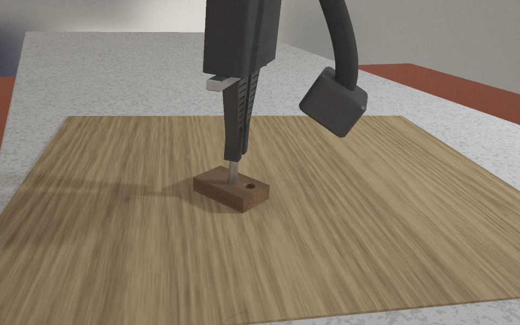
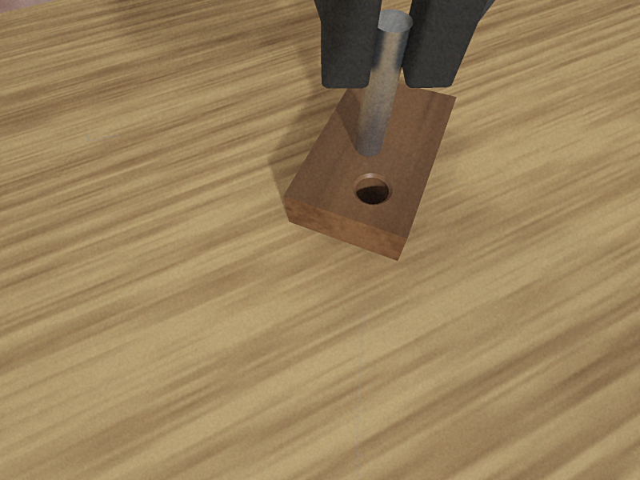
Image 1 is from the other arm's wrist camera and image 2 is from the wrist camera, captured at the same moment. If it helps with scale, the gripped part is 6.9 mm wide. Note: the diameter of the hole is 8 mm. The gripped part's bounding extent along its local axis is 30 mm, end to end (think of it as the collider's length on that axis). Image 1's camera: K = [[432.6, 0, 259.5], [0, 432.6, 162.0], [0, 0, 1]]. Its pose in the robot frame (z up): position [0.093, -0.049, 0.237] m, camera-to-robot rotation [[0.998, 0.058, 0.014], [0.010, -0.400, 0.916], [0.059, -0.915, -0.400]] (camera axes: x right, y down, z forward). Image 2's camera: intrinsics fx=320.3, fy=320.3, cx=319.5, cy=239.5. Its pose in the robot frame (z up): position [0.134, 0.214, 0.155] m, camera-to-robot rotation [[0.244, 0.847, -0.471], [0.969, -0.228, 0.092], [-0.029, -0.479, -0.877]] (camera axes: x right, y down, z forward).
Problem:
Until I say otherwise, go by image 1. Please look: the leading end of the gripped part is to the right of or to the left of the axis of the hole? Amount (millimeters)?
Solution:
Left, 13 mm

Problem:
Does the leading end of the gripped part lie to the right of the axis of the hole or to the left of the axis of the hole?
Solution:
Left

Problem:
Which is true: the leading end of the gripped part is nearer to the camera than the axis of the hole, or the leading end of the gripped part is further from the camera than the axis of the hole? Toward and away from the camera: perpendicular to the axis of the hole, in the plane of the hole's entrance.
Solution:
Further
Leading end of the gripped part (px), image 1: [232, 182]
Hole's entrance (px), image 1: [249, 185]
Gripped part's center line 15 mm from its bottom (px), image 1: [233, 163]
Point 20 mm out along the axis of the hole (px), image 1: [250, 160]
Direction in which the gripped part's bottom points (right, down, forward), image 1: [-0.10, 0.92, 0.37]
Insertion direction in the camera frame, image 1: [-0.06, 0.91, 0.40]
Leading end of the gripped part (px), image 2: [368, 146]
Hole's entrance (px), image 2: [372, 188]
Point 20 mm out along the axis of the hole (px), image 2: [385, 120]
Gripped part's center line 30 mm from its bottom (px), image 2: [392, 23]
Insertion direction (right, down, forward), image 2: [0.03, 0.48, 0.88]
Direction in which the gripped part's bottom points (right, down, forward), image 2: [-0.01, 0.45, 0.89]
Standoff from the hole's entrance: 0 mm
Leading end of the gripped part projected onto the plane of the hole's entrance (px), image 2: [368, 147]
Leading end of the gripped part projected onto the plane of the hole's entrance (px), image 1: [232, 182]
